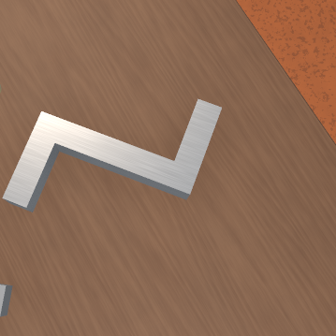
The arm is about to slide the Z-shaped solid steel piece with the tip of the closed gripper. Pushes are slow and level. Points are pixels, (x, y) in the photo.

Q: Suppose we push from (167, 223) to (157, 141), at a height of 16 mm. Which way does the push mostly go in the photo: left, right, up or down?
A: up

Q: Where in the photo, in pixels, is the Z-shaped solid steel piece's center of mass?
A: (114, 156)

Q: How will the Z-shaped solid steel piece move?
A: It slides, and turns counterclockwise by about 25° (seen from above).
